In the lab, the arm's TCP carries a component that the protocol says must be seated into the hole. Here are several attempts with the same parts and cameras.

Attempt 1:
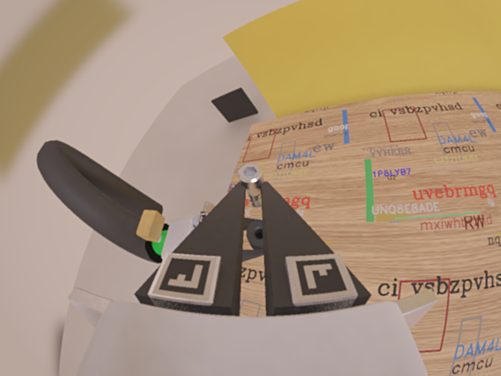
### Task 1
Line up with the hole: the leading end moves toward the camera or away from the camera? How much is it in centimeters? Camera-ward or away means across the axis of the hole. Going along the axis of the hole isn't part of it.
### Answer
toward, 0.30 cm
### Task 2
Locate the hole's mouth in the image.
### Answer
(259,232)

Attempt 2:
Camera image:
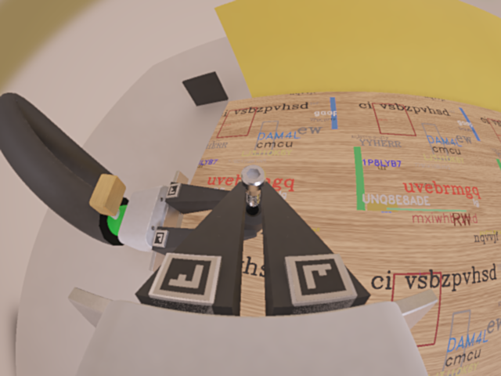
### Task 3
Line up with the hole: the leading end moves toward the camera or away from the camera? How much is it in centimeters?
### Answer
toward, 0.31 cm
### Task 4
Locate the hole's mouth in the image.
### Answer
(252,208)

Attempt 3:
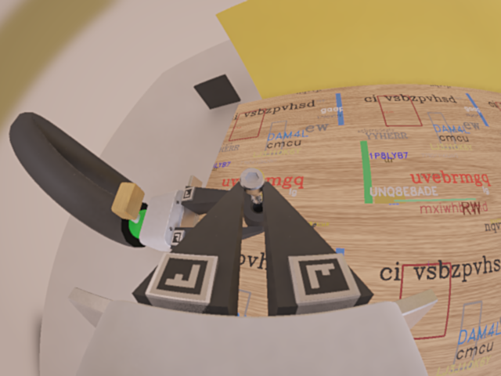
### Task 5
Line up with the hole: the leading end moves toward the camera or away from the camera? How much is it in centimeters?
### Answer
away, 0.18 cm
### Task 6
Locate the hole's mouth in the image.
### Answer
(258,206)
